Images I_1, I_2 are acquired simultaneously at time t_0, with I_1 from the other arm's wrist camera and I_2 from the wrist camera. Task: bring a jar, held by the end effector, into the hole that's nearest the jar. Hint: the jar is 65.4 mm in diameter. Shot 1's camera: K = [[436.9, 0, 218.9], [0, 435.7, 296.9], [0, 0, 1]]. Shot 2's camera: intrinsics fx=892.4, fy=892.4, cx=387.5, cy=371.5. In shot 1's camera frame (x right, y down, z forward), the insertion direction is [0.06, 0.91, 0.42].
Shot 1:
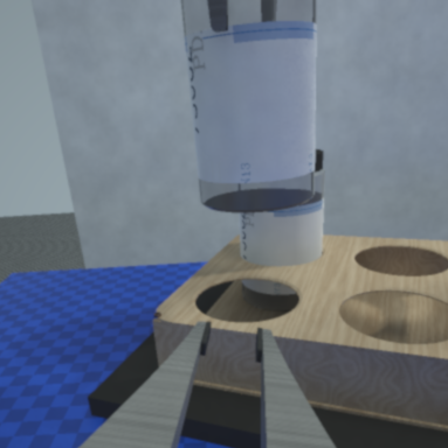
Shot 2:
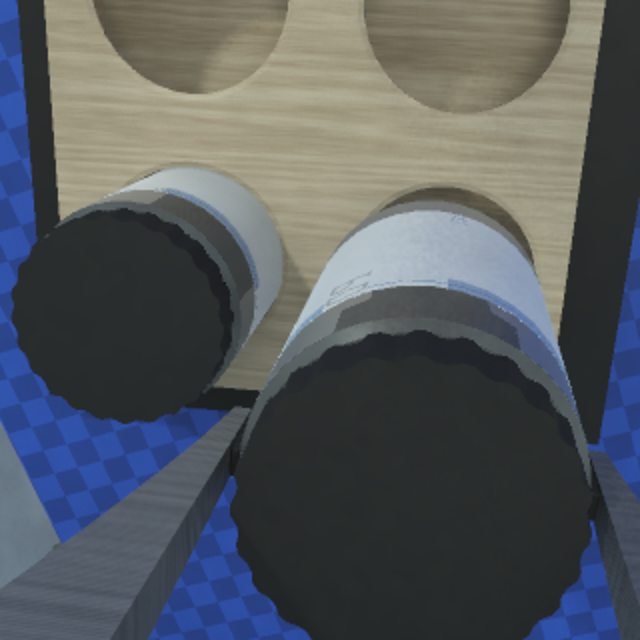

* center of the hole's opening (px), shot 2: (442, 280)
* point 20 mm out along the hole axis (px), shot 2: (440, 295)
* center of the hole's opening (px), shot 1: (246, 296)
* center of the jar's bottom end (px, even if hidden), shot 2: (429, 310)
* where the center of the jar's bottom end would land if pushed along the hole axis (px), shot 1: (259, 295)
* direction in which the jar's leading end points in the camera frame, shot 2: [0.07, -0.38, 0.92]
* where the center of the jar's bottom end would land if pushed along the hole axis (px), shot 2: (435, 259)
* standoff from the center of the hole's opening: 62.0 mm
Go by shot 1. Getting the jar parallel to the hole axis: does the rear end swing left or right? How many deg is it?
right, 1 deg
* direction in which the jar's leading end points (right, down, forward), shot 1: [0.08, 0.90, 0.42]
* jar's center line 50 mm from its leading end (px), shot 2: (422, 375)
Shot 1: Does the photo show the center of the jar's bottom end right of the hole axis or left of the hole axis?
right
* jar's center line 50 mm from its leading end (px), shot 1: (252, 105)
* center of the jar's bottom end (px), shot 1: (256, 199)
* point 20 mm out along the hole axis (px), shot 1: (245, 267)
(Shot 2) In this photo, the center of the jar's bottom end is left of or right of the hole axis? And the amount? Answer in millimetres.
left, 2.5 mm
